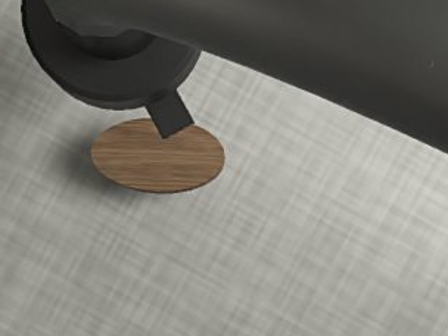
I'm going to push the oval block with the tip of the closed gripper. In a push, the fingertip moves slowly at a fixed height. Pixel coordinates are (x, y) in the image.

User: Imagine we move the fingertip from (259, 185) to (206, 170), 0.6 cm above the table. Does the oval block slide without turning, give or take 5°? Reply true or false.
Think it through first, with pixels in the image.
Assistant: In the image, it goes mostly left.
The center of mass is at (159, 156).
The push's line passes through the center of mass.
Pushing left, through the center of mass, slides it with almost no turn.
Answer: true
